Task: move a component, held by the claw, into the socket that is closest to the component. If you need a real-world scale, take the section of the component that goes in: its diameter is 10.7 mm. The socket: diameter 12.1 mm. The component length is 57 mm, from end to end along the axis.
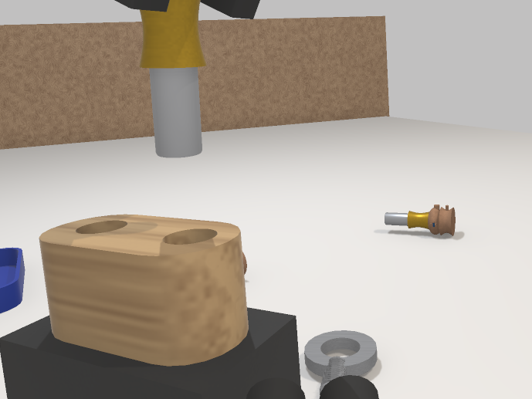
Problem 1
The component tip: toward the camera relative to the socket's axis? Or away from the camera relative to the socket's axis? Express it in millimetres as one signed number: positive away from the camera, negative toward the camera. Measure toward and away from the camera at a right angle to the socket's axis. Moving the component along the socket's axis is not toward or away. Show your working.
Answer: Tip at (179, 153), socket at (190, 236)
Gap along the axis ≈ 17.8 mm
Pushed straight in, it lands at (186, 225)
Its miss has a component of 10.6 px away from the camera
Scale that way ≈ 1.1 px/mm
Offset = 10.6 / 1.1 = 9.6 mm
=> 9.6
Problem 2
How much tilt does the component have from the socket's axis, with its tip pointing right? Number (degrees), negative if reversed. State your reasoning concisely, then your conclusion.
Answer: Tip at (179, 153)
30 mm back along its center line: (170, 22)
If it were straight, that would be at (166, 23)
The difference has a component of 3.8 px right
At about 4.57 px/mm, that's 3.8 / 4.57 = 0.8 mm
Its top leans asin(0.8 / 30) = 2° that way, so its tip points left
=> -2
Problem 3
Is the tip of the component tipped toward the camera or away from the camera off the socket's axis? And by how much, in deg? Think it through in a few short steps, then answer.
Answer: Tip at (179, 153)
30 mm back along its center line: (170, 22)
If it were straight, that would be at (166, 23)
The difference has a component of 1.3 px toward the camera
At about 0.48 px/mm, that's 1.3 / 0.48 = 2.7 mm
Its top leans asin(2.7 / 30) = 5° that way, so its tip points away from the camera
=> away, 5°
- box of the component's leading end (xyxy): [157, 148, 201, 157]
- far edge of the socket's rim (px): (189, 229)
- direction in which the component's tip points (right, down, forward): [0.01, 0.98, 0.22]
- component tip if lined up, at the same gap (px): (182, 158)
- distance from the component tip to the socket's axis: 9.7 mm
